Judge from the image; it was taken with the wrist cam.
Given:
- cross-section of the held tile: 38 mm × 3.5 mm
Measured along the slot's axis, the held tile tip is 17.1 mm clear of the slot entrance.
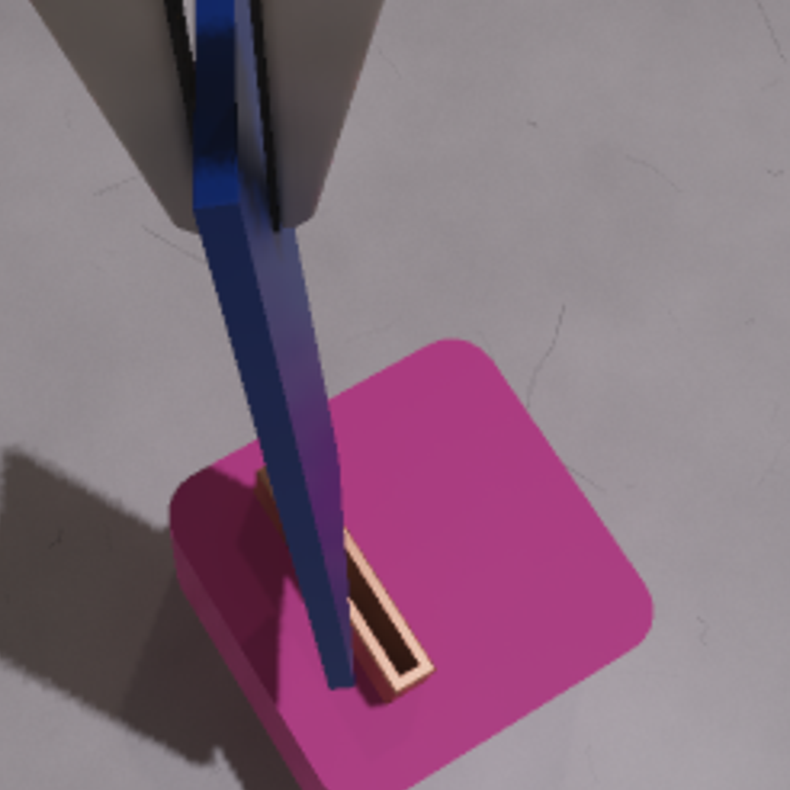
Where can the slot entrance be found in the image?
(345, 568)

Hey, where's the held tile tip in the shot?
(334, 569)

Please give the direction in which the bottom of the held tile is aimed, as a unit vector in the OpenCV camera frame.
[0.15, 0.50, 0.85]

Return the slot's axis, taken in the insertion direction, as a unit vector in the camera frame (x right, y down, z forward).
[-0.05, 0.24, 0.97]

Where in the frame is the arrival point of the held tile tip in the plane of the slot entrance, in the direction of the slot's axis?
(325, 596)

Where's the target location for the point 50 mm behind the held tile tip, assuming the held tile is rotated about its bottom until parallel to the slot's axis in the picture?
(375, 446)

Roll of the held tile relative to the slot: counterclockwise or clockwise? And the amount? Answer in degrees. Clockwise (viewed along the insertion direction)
Clockwise, 28.4°

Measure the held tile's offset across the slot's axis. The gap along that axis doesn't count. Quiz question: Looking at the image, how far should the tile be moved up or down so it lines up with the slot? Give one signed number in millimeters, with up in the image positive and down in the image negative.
+4.6 mm

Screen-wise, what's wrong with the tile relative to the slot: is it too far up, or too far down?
It's too far down on the screen.

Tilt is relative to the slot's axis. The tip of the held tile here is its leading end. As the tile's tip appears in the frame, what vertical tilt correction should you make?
Tip tilted up

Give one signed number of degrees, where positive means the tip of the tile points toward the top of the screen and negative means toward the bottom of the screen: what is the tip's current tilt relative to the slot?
-16.1

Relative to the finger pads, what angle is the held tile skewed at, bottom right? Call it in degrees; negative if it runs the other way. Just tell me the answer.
5.6
